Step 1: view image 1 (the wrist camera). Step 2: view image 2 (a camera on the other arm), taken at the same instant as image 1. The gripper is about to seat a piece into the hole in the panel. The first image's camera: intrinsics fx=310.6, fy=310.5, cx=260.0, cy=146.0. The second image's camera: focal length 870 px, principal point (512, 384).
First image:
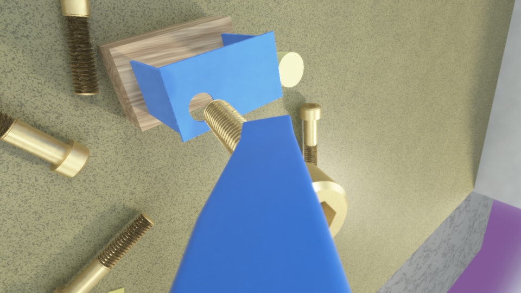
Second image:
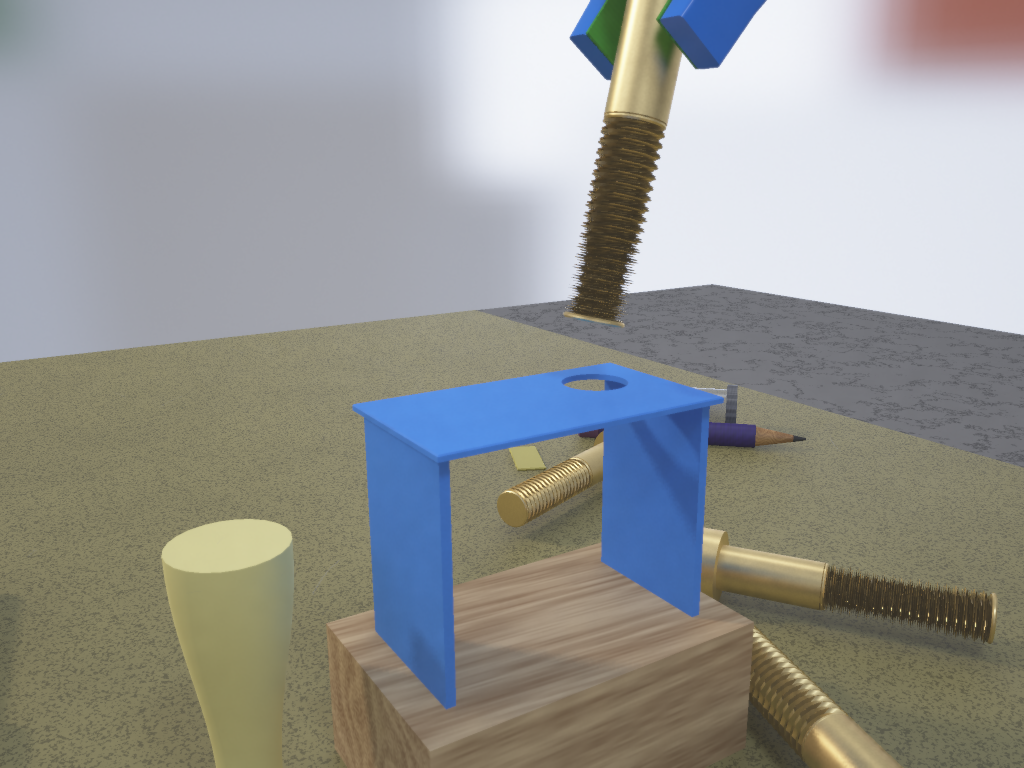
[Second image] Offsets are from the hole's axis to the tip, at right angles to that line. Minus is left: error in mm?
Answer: -0.7 mm
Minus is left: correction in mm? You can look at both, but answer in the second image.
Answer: 0.7 mm
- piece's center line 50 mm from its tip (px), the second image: (627, 159)
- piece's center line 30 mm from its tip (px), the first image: (231, 129)
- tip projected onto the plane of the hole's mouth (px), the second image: (592, 382)
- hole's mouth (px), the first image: (202, 107)
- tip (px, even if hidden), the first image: (217, 112)
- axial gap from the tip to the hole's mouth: 19.3 mm
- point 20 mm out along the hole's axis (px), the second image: (595, 319)
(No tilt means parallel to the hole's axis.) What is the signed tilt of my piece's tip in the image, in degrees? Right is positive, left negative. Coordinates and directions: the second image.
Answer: -11°
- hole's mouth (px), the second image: (594, 382)
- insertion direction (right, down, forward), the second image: [0.01, 0.97, 0.25]
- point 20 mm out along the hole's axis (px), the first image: (216, 113)
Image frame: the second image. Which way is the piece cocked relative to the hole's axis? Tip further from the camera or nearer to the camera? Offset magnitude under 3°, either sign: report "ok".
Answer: nearer
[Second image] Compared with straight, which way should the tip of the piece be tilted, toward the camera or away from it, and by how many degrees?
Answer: Away from the camera, 9°
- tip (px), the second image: (593, 322)
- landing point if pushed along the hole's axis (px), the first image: (203, 106)
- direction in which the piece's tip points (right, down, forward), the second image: [-0.19, 0.98, 0.11]
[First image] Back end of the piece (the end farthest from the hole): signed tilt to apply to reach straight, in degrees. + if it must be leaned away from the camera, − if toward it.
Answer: 10°
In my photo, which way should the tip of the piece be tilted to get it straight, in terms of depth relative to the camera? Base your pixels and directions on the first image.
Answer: Toward the camera
